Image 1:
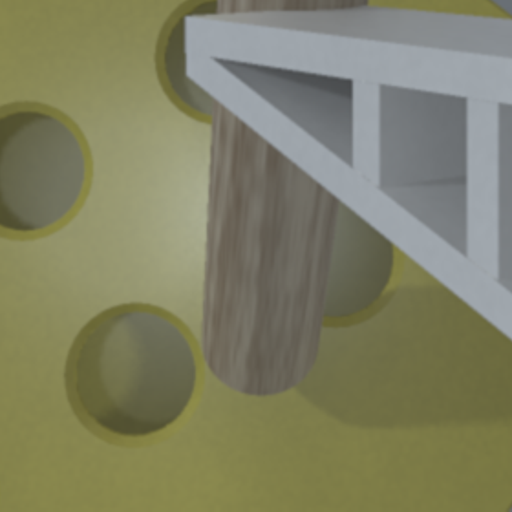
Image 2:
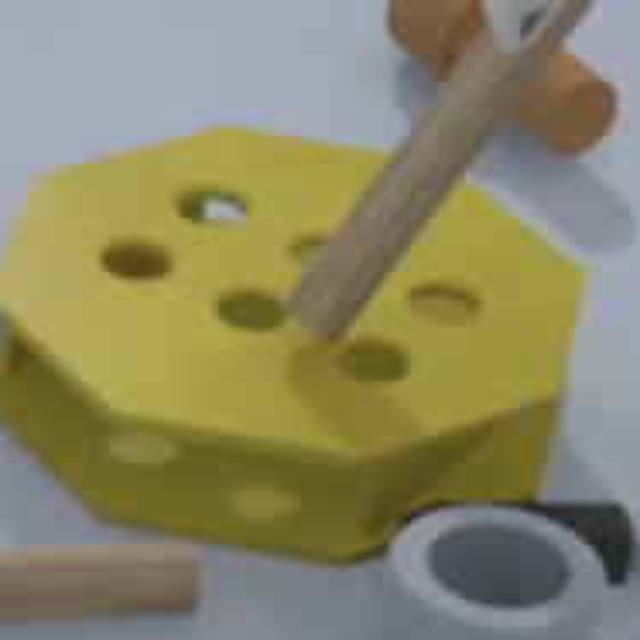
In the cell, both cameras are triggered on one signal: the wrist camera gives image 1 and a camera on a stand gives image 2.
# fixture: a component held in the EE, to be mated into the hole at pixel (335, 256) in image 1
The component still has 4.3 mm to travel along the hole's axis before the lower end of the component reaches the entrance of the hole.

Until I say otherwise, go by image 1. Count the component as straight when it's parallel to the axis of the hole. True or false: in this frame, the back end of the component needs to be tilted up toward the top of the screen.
False

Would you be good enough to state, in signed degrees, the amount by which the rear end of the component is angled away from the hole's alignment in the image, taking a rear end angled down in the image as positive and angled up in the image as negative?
-31°

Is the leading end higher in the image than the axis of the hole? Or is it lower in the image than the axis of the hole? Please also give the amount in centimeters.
0.8 cm lower

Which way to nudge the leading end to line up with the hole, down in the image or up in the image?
up

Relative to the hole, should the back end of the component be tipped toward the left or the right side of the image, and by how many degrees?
Toward the left side, 2 degrees

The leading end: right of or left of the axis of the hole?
left

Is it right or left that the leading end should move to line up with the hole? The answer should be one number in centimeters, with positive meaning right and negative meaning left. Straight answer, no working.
0.8

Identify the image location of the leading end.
(260, 341)

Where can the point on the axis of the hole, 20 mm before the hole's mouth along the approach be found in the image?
(344, 261)

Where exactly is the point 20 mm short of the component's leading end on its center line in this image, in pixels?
(270, 235)

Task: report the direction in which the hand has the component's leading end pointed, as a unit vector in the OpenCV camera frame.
[-0.06, 0.67, 0.74]

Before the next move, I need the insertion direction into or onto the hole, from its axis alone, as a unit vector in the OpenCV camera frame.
[-0.02, 0.19, 0.98]

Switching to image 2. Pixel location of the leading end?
(310, 321)

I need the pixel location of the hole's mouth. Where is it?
(372, 359)

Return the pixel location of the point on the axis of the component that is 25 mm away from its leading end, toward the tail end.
(400, 200)

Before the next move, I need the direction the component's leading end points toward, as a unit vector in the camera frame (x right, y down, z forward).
[-0.53, 0.74, 0.42]

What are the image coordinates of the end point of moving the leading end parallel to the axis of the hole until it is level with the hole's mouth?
(306, 343)

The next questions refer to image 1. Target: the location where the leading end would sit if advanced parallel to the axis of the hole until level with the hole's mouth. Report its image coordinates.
(260, 338)

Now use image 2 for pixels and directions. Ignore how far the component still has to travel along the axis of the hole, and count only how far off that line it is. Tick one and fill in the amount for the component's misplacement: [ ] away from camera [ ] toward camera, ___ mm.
Away from camera, 2 mm
